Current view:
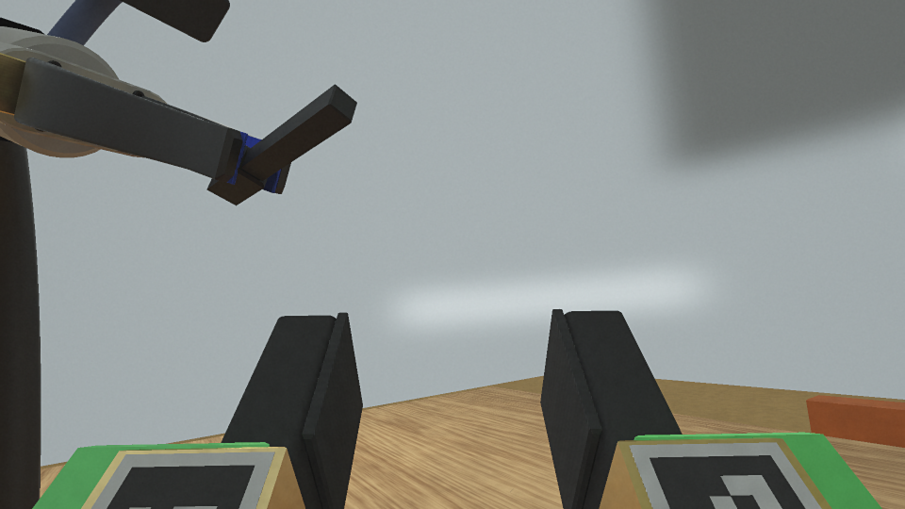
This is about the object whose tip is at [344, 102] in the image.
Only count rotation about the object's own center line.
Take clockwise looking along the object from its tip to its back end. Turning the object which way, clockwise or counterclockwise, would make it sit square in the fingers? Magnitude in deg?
Counterclockwise, 26.4°

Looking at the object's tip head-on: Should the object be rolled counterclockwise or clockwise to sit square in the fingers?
Counterclockwise

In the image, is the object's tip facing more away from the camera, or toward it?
Toward
